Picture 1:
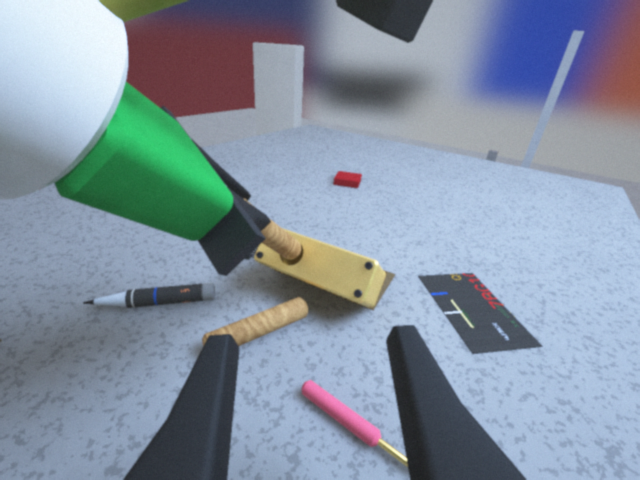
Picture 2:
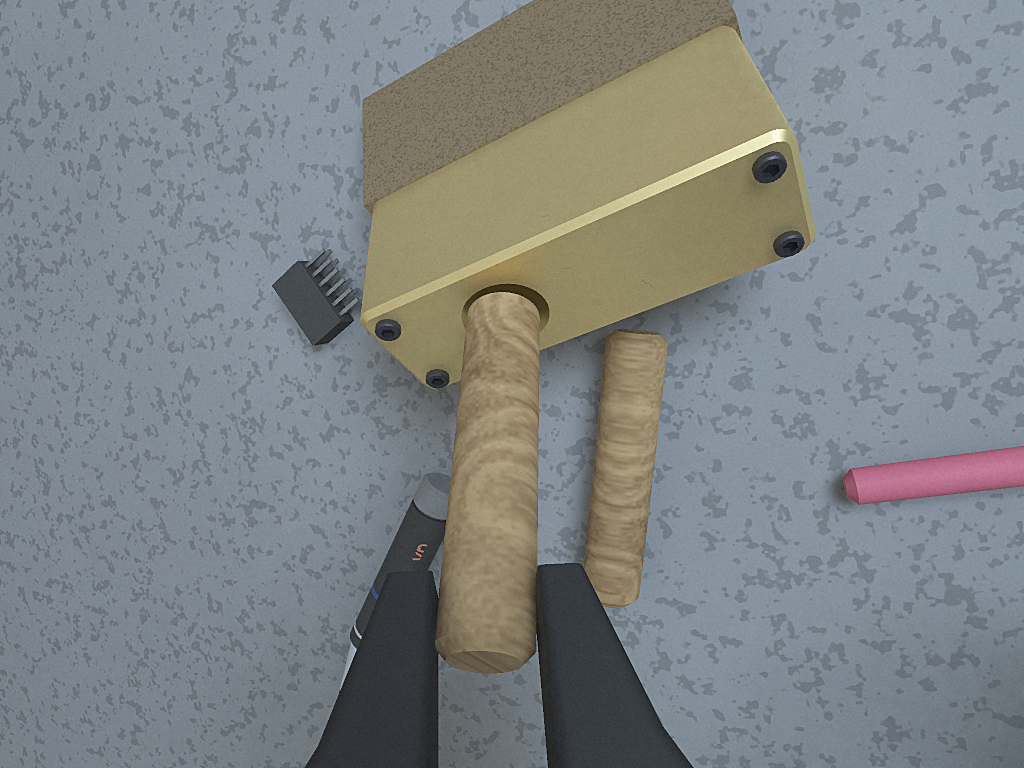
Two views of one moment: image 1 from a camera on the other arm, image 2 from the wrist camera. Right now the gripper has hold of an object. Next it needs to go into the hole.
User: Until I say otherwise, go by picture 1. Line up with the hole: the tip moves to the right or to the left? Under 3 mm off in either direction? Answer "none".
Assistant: none
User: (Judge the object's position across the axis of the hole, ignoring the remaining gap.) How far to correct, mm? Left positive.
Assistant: 1 mm
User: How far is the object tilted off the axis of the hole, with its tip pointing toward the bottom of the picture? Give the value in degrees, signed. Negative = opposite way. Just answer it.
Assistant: 4
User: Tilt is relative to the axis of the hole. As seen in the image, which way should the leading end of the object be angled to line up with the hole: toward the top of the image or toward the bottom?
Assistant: top
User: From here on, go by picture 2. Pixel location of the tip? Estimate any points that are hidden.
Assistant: (503, 311)
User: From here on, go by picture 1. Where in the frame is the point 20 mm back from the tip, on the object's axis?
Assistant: (279, 241)
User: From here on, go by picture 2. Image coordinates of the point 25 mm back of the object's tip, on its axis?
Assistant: (498, 407)
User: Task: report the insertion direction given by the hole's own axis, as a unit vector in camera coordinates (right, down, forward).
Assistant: [-0.04, -0.78, 0.62]
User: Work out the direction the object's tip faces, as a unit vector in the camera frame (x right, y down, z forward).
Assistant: [0.04, -0.78, 0.62]
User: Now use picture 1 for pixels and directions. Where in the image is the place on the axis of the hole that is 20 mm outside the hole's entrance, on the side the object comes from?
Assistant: (279, 245)
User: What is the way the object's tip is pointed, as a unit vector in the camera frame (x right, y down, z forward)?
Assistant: [0.36, 0.34, 0.87]
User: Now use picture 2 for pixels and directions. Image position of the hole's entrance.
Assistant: (505, 316)
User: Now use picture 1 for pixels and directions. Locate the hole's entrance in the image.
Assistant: (291, 252)
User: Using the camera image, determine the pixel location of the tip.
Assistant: (292, 250)
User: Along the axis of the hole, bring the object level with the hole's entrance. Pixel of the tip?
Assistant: (293, 250)
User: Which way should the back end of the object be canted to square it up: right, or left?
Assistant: It should be canted right.
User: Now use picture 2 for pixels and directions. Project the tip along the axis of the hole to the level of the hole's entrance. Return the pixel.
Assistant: (503, 309)
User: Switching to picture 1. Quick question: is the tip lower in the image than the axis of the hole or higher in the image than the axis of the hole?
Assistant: higher
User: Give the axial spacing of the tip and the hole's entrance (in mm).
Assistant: 1
